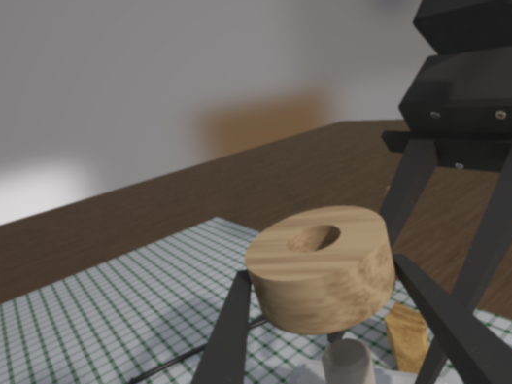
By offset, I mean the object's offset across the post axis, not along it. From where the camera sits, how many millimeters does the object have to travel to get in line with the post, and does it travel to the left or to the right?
2.5 mm, to the right
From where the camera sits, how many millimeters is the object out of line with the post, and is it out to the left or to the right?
2.5 mm, to the left
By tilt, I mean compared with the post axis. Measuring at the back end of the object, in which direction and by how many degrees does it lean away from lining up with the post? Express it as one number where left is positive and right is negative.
+4.6°
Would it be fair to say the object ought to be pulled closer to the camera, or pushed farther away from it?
pulled
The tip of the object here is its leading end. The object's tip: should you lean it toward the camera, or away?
toward
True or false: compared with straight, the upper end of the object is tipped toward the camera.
True
